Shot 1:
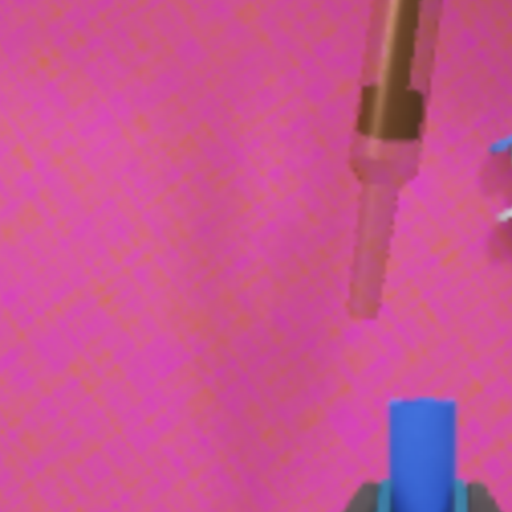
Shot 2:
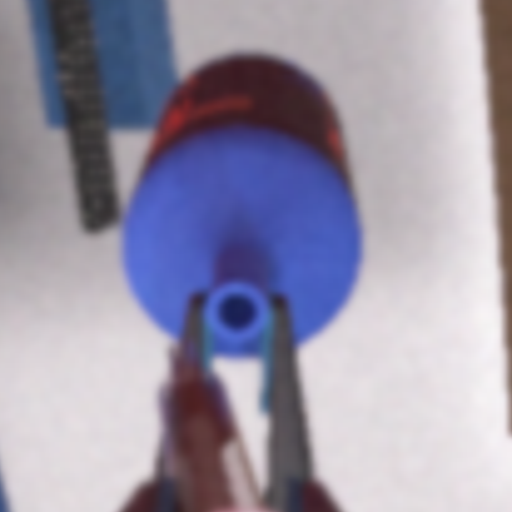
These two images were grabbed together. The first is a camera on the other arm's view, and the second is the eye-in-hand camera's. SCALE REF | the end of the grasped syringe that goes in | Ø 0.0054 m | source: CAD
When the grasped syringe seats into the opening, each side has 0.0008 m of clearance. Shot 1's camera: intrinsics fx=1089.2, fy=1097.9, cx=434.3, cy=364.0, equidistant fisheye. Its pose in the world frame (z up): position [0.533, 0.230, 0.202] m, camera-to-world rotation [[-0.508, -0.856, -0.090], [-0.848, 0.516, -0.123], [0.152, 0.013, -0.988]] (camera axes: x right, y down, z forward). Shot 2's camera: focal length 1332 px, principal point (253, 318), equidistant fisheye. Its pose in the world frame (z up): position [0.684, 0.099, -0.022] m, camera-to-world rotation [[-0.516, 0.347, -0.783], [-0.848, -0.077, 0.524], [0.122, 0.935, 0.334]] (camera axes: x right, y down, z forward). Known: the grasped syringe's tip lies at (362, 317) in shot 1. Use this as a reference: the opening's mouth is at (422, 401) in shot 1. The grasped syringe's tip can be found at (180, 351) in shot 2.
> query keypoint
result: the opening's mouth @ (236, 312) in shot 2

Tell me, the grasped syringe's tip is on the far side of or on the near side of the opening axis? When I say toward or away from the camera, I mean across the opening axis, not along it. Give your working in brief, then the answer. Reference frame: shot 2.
Shot 2: tip at (180, 351), opening at (236, 312)
Shot 1: tip at (362, 317), opening at (422, 401)
Let g be the gap along the axis, d the offset away from shot 2's camera, and s the offset to the right in shot 2
s ≈ -8.1 mm
In shot 2 it looks 6.7 mm out along the axis: 0.37 g + 0.93 d + 0.05 s = 6.7
In shot 1 it looks 11.7 mm out along the axis: 1.0 g - 0.09 d - 0.01 s = 11.7
Solving: g = 11.9 mm, d = 2.9 mm
Answer: far side
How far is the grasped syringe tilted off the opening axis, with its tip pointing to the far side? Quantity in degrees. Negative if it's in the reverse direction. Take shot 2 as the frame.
6
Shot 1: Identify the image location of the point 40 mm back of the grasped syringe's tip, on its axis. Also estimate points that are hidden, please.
(401, 44)
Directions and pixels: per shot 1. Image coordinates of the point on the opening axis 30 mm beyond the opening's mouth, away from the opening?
(420, 188)
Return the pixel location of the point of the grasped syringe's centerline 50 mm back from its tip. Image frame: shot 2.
(212, 481)
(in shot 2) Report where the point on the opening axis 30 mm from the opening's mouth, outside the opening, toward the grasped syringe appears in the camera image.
(231, 391)
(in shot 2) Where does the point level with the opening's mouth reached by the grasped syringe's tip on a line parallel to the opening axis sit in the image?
(185, 322)
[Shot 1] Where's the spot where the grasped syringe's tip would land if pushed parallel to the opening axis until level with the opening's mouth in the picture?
(363, 403)
